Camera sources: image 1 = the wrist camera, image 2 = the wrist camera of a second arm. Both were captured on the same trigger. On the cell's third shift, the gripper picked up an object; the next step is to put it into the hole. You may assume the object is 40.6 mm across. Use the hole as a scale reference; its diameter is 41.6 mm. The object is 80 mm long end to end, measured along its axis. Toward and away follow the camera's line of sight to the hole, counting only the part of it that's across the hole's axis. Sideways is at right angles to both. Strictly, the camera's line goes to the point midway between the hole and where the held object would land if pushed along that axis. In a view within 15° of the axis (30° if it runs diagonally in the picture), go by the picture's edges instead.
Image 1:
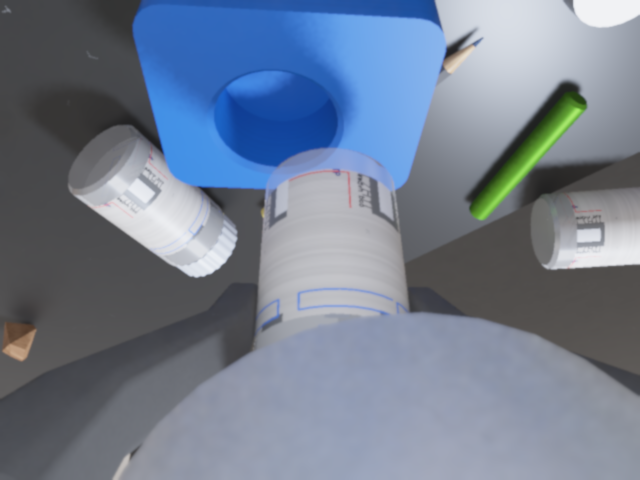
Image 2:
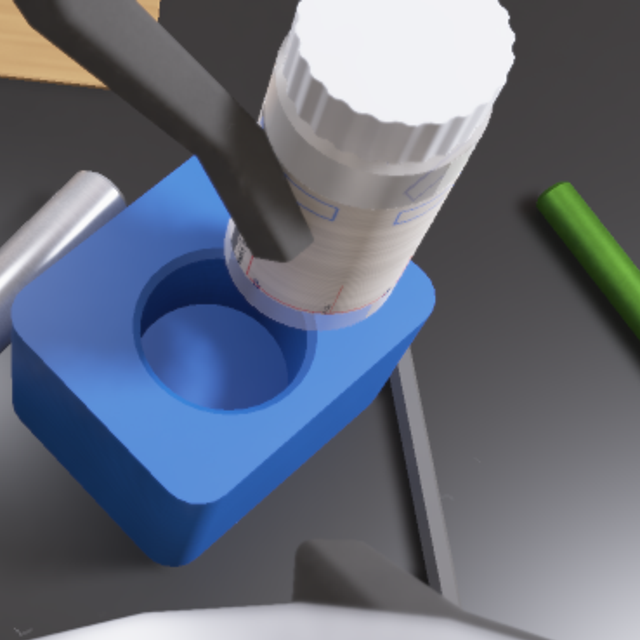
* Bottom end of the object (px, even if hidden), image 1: x=330, y=190
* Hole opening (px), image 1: x=276, y=127
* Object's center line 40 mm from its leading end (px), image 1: x=332, y=300
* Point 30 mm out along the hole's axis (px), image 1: x=271, y=195
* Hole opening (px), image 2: x=224, y=329
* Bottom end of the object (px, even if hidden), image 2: x=310, y=255
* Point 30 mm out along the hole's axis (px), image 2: x=244, y=270
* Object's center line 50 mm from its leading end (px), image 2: x=362, y=131
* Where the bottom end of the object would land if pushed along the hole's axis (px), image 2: x=291, y=299
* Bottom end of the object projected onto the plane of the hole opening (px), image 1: x=329, y=141

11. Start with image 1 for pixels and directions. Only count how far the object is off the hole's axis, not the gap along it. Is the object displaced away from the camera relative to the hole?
Yes

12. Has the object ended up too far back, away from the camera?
Yes

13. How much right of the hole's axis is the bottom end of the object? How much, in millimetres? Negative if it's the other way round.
+18.1

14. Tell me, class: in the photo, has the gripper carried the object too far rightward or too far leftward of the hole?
It has carried it too far rightward.

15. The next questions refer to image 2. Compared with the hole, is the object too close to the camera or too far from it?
Too far

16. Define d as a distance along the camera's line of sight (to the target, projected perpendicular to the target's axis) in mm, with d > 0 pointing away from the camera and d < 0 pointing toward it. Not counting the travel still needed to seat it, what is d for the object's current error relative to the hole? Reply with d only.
14.0
